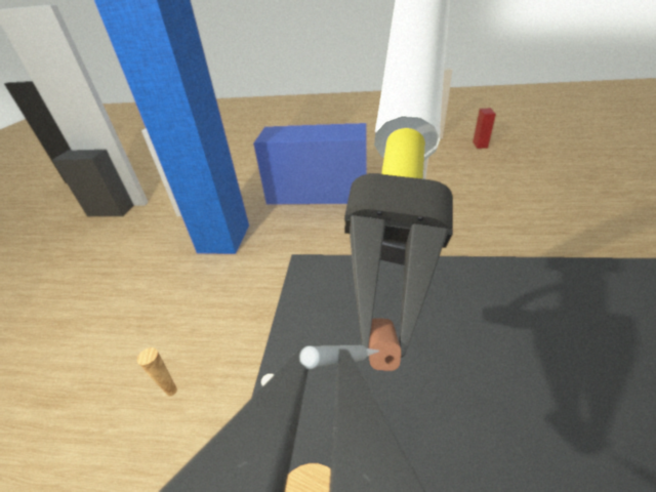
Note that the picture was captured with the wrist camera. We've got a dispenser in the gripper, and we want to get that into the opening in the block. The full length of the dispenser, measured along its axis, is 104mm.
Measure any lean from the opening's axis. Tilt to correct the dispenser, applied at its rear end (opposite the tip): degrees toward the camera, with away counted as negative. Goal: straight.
-31°
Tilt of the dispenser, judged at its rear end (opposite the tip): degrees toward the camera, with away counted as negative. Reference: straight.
31°
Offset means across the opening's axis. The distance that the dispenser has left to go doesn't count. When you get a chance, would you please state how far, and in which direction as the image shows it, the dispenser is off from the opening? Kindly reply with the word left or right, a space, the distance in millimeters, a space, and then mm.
left 6 mm
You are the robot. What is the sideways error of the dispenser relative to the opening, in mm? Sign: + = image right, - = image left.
-6 mm
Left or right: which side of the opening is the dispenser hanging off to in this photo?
left
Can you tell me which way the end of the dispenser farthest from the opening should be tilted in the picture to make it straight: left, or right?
Right
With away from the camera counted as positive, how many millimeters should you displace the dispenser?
14 mm
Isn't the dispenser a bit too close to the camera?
Yes
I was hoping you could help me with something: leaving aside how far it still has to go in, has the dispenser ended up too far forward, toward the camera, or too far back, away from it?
forward
